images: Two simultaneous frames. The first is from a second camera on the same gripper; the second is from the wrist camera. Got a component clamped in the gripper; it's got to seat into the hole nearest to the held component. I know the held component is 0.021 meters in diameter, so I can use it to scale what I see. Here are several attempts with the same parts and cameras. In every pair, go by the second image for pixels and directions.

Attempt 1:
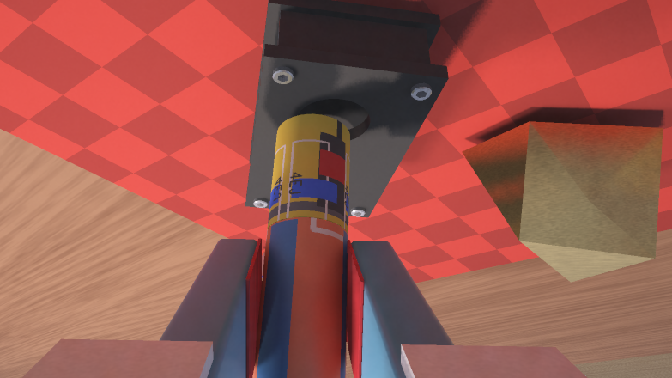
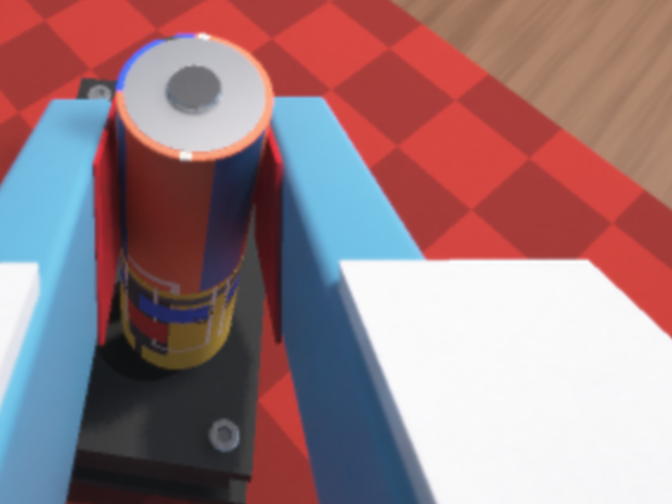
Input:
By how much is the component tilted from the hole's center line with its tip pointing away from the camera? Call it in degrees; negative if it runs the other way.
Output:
0

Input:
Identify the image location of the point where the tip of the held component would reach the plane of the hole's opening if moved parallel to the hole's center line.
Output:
(176, 324)

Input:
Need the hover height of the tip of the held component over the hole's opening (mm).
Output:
4.8 mm

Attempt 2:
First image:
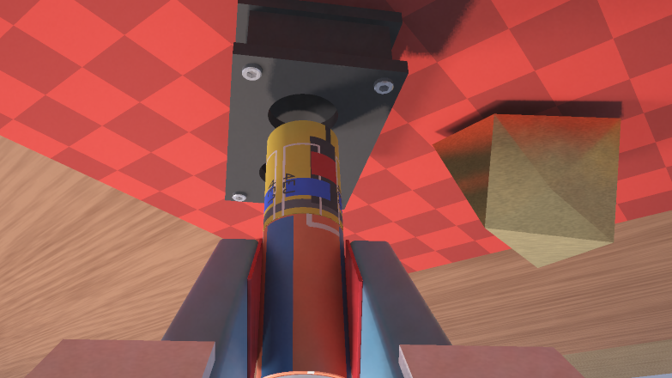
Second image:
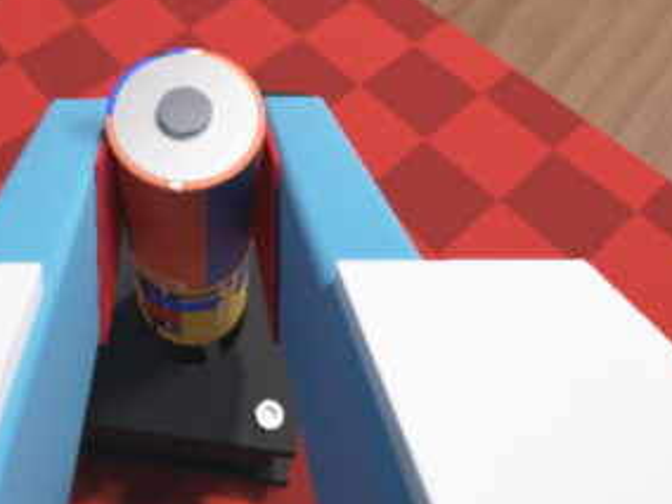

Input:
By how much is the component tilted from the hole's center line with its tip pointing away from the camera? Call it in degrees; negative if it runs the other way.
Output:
6

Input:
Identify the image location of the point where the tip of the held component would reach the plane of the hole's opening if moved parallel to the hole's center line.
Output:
(192, 311)

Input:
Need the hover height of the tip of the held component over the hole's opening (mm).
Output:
10.1 mm

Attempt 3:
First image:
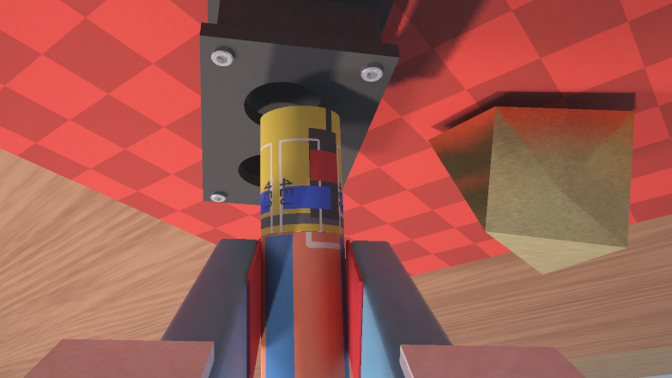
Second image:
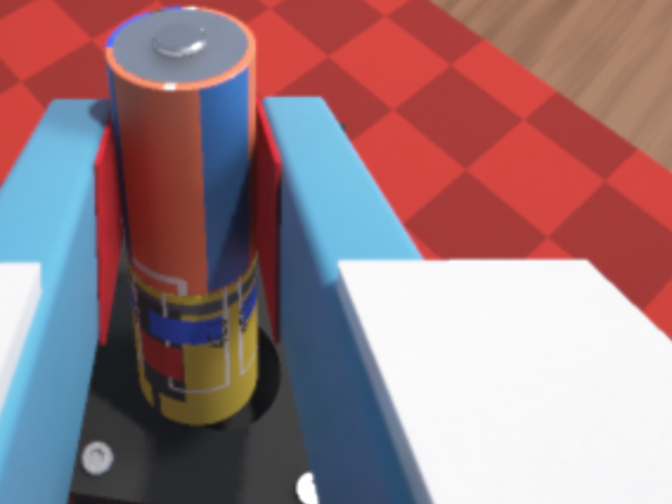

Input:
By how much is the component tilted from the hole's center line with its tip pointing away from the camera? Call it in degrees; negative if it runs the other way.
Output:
-17

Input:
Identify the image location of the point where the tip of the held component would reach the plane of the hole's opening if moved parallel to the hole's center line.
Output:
(198, 383)

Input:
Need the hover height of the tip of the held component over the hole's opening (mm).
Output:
5.7 mm

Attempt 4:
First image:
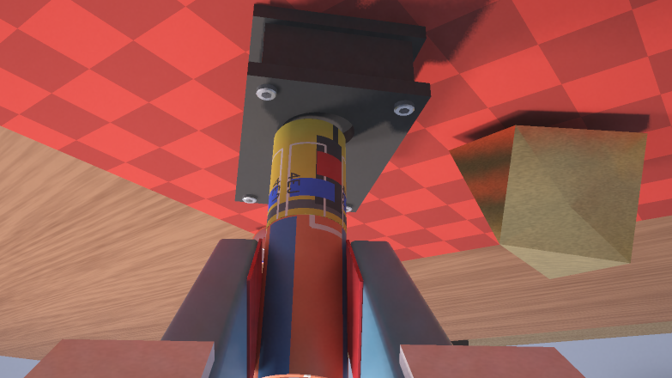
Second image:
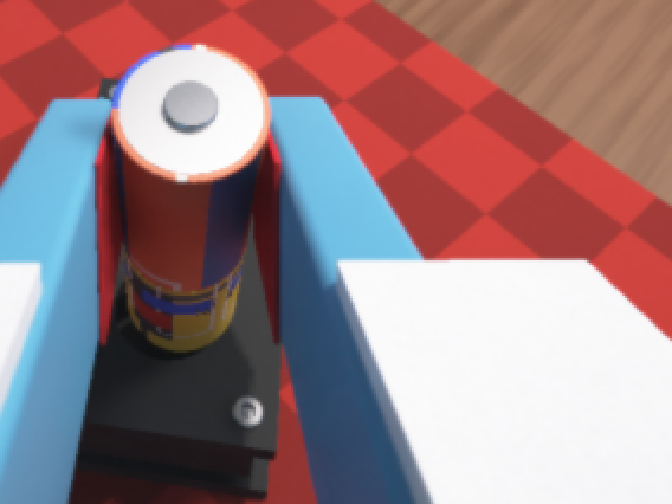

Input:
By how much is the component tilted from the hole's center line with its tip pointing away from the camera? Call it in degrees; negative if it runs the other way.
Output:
10

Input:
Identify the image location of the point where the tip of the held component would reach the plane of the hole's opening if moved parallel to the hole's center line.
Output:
(181, 303)

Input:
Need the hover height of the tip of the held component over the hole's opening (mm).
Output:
2.9 mm

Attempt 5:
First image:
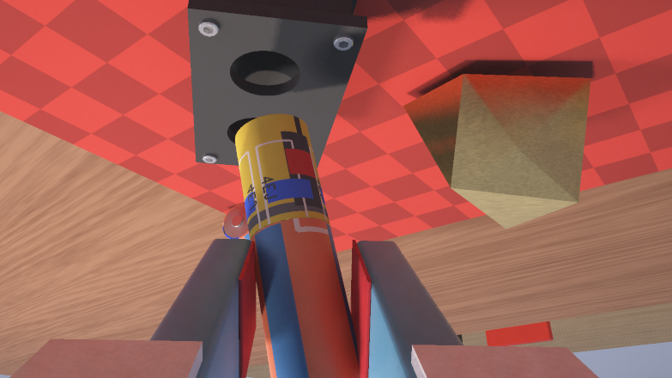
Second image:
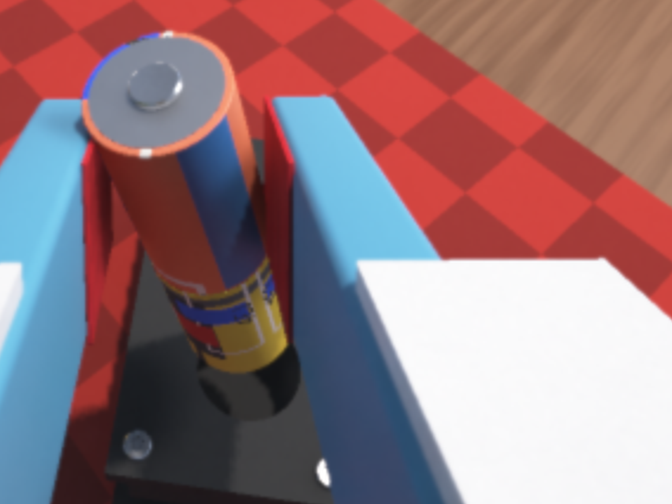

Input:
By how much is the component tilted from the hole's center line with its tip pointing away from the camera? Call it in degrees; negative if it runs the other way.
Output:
3

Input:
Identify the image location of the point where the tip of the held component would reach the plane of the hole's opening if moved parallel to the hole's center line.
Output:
(235, 365)

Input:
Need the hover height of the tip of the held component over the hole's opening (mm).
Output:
21.4 mm
